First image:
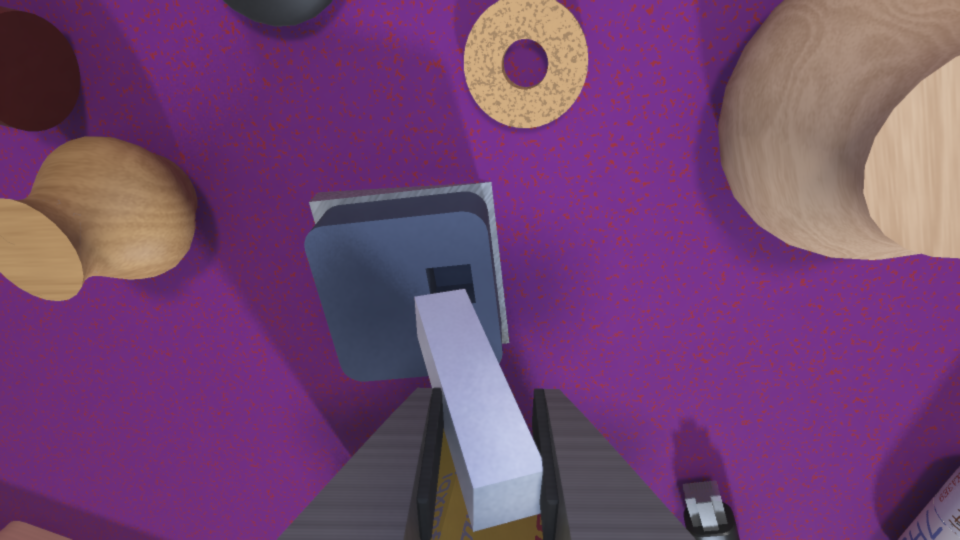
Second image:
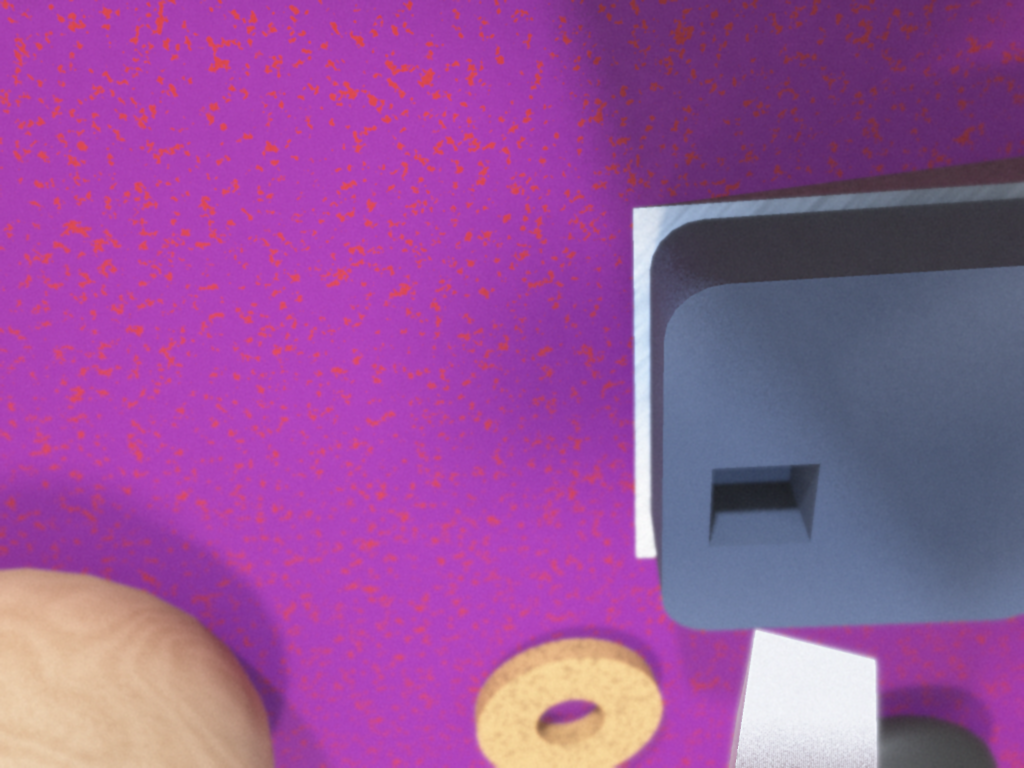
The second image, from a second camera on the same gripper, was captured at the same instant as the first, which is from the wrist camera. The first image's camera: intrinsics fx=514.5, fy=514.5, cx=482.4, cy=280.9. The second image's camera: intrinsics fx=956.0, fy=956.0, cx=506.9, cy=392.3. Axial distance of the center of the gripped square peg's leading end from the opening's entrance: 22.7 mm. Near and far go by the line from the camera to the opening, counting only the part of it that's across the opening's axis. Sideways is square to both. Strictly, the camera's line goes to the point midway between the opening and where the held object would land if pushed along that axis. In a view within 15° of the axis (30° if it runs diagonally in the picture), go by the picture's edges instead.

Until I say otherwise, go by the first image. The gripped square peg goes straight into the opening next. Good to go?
No. Tilt the gripped square peg's tail end 18° left and 4° to the near side, pivoting on its leading end. Turn it 7° counterclockwise, as seen from its tail end. Move the gripped square peg 1.6 mm right and 4.9 mm to the far side. Then slide it straight in.
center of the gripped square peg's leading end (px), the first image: (440, 313)
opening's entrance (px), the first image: (451, 286)
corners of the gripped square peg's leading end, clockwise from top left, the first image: (414, 296), (464, 288), (465, 328), (417, 336)
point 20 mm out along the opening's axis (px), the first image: (445, 324)
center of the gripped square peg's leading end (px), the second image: (803, 687)
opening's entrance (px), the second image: (762, 506)
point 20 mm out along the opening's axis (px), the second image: (799, 633)
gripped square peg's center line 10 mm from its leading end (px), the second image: (797, 759)
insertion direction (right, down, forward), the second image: [0.03, -0.56, 0.83]
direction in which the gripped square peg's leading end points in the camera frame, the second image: [0.31, -0.43, 0.85]
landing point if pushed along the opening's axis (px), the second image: (761, 538)
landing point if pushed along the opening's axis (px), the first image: (447, 269)
